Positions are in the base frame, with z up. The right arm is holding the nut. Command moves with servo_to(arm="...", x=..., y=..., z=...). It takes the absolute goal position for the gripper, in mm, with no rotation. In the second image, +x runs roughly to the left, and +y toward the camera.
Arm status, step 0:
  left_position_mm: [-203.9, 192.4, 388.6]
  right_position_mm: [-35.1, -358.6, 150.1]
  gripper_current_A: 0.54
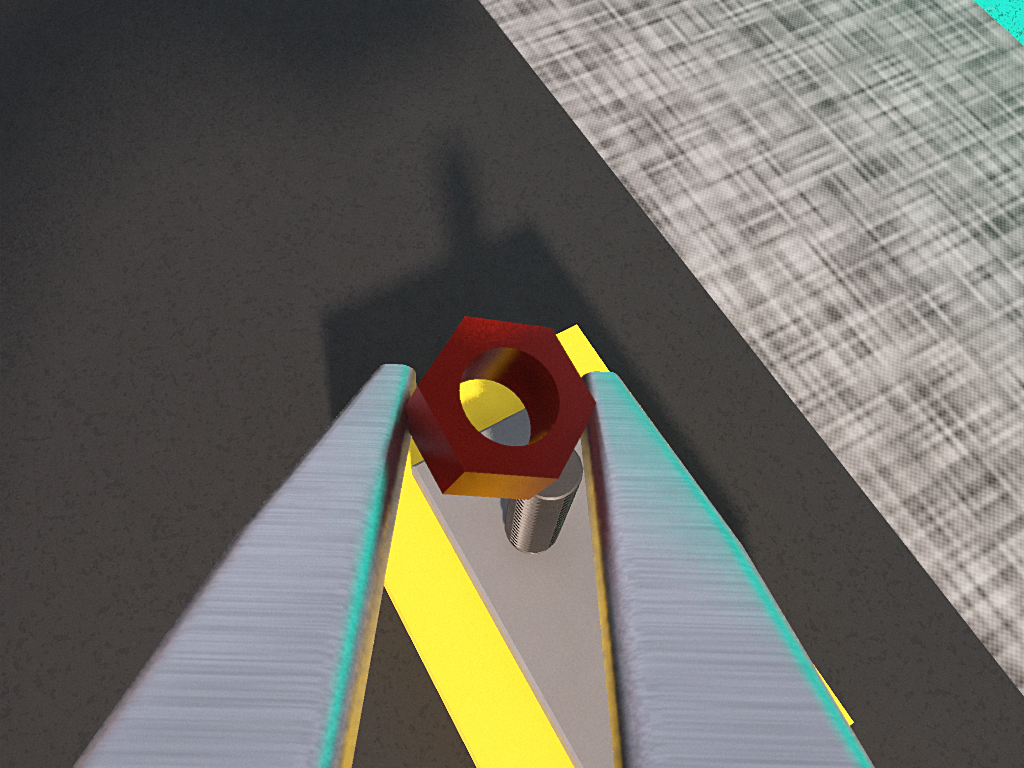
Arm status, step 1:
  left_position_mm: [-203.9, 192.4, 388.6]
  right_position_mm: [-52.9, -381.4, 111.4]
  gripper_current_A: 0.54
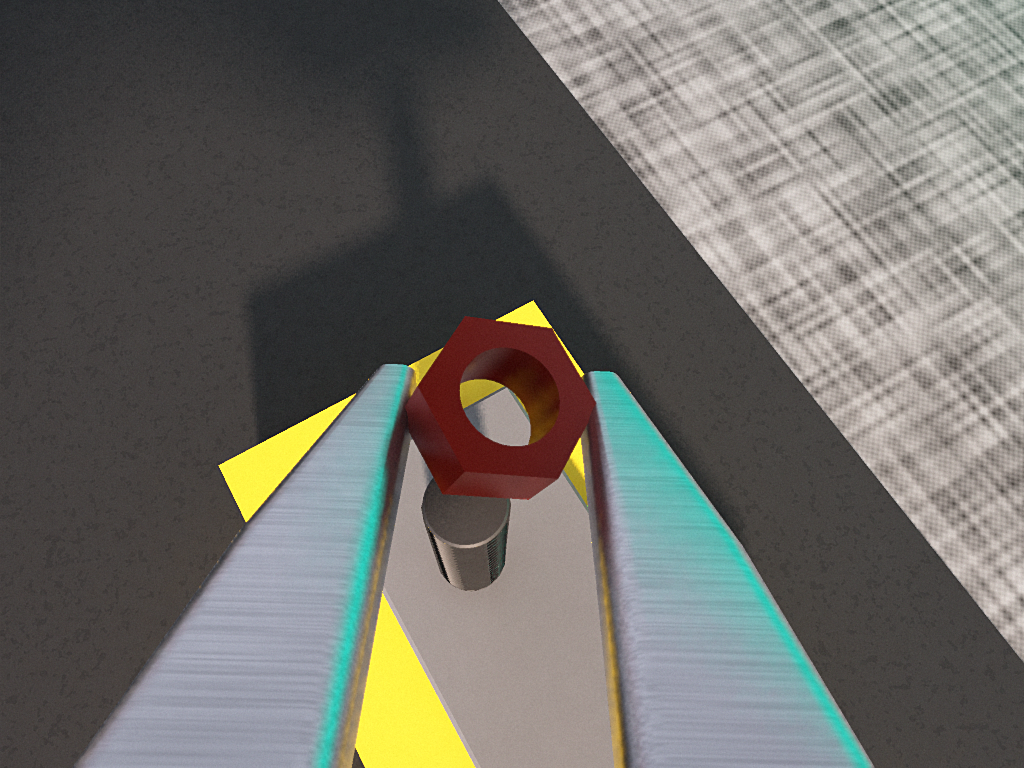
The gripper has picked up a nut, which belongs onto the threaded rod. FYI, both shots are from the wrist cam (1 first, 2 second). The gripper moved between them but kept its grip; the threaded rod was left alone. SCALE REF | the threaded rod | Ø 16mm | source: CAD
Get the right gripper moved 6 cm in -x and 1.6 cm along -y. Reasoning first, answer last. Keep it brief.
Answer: Now at [-52.9, -381.4, 111.4]
Move by [-60.0, -16.0, 0.0]
x: -52.9 - 60.0 = -112.9
y: -381.4 - 16.0 = -397.4
z: 111.4 + 0.0 = 111.4
So: servo_to(arm="right", x=-112.9, y=-397.4, z=111.4)
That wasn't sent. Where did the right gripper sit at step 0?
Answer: [-35.1, -358.6, 150.1]
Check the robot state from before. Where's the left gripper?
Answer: [-203.9, 192.4, 388.6]
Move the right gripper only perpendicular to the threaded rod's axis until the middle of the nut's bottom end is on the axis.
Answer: servo_to(arm="right", x=-50.3, y=-369.7, z=111.4)
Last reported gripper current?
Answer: 0.54 A
